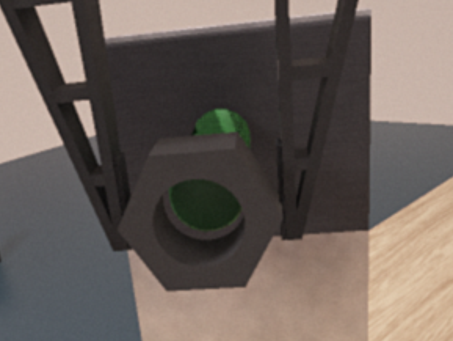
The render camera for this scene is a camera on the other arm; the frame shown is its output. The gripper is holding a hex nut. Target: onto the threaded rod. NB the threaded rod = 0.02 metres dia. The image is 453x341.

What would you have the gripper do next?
It's lined up and straight, so push it straight on.

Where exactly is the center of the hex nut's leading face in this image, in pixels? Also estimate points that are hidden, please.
(204, 200)

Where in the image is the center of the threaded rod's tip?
(206, 196)

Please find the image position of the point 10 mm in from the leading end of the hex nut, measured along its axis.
(201, 213)

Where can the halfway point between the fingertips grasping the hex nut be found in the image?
(206, 240)

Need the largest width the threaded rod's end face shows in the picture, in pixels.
72

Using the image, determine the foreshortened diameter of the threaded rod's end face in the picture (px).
69

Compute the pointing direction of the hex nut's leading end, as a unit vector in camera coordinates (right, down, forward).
[0.10, -0.43, 0.90]

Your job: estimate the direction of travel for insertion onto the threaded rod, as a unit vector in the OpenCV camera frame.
[0.10, -0.43, 0.90]

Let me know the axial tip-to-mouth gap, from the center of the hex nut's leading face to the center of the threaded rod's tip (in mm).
3.9

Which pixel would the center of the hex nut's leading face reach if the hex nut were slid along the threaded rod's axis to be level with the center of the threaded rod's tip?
(206, 195)

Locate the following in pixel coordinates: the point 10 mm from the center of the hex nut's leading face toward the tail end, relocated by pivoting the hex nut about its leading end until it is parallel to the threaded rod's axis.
(201, 213)

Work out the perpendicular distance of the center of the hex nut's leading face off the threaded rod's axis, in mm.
0.2
